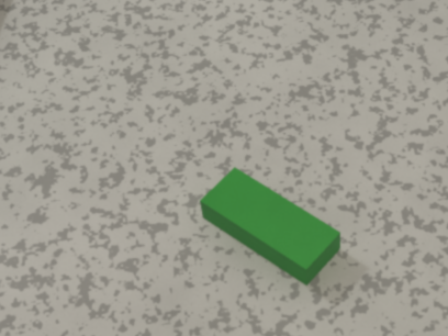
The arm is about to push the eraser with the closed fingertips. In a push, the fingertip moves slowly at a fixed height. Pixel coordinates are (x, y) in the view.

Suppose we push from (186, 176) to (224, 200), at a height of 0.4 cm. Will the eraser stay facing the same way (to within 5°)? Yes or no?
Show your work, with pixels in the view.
In the view, it goes mostly right.
The center of mass is at (269, 224).
The push's line passes through the center of mass.
Pushing right, through the center of mass, slides it with almost no turn.
Answer: Yes
